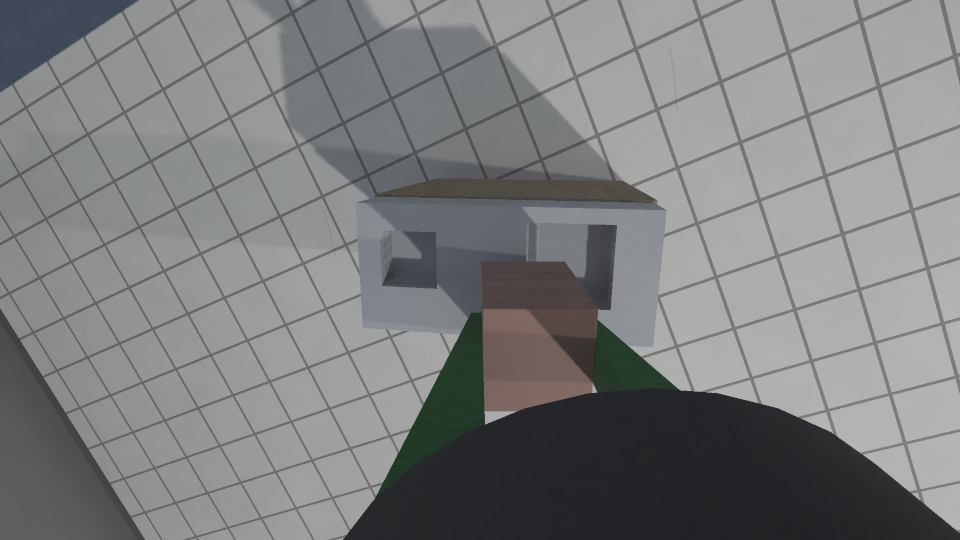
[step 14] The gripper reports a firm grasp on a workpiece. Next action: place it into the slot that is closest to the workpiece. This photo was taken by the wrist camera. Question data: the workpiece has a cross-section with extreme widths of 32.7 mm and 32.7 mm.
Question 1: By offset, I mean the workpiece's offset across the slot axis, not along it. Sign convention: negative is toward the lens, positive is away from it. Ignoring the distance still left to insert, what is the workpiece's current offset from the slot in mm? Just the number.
15.1
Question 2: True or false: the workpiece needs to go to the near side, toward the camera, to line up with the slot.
True
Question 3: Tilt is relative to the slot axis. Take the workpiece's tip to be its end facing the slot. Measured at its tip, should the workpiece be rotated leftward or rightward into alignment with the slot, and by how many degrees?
Rightward, 9.8°
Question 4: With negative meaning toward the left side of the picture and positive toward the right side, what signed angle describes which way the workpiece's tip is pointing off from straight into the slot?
-9.8°
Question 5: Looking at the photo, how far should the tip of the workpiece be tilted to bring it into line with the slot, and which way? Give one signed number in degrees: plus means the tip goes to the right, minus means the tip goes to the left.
9.8°
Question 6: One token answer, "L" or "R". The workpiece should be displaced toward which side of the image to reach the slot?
R
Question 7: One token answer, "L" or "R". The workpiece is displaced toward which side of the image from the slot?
L
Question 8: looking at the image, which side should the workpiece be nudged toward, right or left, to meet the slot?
right
